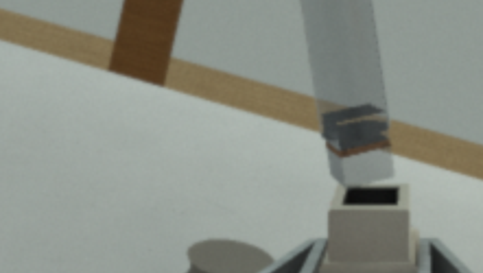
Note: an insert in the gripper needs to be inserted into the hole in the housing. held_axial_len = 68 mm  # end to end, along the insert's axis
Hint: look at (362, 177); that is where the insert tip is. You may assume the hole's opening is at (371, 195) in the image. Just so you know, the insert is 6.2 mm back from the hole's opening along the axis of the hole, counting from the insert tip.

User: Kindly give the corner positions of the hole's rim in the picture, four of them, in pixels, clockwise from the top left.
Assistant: (347, 186), (399, 186), (397, 205), (341, 205)

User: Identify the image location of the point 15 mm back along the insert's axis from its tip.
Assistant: (349, 90)

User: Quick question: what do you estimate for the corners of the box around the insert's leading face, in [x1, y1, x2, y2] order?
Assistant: [332, 165, 393, 189]

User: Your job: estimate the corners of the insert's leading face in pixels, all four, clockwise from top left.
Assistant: (332, 177), (377, 165), (393, 177), (346, 189)

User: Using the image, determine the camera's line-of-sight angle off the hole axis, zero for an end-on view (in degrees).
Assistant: 70.5

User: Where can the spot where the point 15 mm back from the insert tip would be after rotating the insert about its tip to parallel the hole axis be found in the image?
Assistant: (361, 89)

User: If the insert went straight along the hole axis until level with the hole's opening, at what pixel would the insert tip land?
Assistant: (362, 212)

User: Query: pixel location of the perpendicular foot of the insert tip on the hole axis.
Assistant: (371, 162)

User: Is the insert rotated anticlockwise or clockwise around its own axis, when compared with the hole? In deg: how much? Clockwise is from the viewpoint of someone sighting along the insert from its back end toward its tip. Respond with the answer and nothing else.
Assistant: 23.2 degrees anticlockwise

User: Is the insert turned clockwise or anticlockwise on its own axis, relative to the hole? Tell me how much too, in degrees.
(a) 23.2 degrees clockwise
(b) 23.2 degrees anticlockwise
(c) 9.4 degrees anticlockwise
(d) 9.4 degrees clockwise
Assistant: b

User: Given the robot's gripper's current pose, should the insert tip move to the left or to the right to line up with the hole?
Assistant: Right

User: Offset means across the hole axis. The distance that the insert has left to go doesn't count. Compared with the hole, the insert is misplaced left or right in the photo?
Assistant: Left

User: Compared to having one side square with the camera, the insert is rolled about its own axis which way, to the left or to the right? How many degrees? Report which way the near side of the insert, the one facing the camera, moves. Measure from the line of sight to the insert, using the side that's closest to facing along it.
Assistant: 16.1 degrees right

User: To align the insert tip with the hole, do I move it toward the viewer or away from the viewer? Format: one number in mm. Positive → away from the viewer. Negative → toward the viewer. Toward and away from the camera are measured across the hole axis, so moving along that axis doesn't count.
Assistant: +8

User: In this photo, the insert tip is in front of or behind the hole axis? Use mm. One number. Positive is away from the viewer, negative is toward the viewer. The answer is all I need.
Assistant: -8

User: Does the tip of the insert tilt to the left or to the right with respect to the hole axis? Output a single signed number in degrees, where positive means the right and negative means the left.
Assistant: +7.6

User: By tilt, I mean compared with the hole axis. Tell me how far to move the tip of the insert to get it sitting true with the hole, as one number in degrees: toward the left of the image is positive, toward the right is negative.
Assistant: 7.6°
